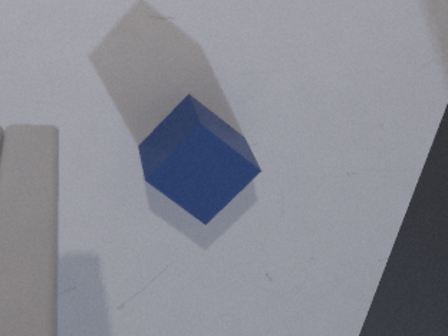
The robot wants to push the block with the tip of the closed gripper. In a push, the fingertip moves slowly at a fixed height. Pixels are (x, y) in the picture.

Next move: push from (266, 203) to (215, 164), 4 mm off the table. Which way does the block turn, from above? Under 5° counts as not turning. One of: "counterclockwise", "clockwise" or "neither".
neither
